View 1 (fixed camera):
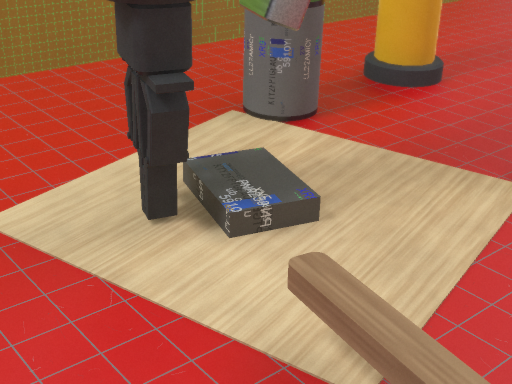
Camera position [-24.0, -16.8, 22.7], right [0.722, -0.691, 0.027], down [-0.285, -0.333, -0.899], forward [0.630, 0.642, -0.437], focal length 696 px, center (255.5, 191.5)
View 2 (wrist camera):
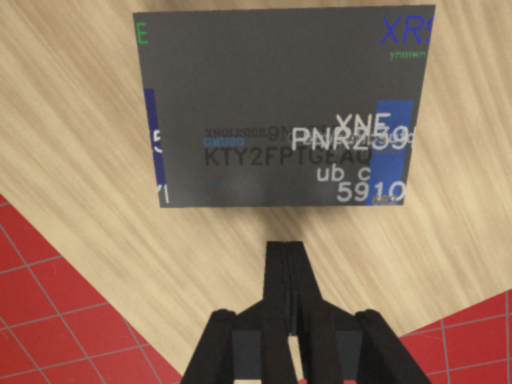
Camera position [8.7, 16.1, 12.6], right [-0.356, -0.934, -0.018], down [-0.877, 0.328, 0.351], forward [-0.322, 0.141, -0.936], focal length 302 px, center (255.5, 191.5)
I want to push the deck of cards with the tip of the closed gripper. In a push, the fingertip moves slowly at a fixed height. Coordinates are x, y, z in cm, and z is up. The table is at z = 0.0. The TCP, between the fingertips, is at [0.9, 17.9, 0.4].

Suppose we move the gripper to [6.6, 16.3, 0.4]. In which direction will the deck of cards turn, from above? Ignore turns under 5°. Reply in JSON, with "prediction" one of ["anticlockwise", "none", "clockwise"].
{"prediction": "none"}
